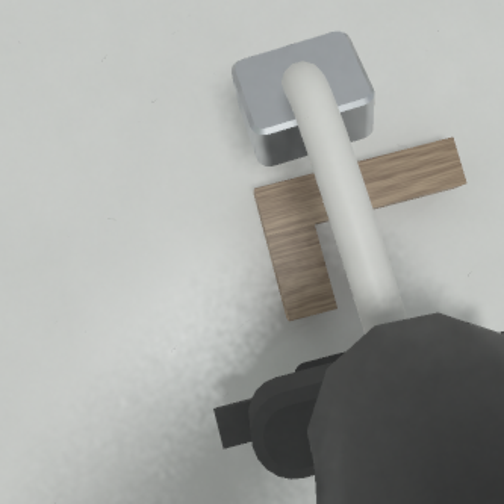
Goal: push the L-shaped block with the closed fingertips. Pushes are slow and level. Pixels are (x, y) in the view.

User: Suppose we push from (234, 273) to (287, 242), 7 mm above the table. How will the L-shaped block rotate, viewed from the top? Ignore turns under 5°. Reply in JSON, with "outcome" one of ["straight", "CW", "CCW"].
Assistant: {"outcome": "straight"}
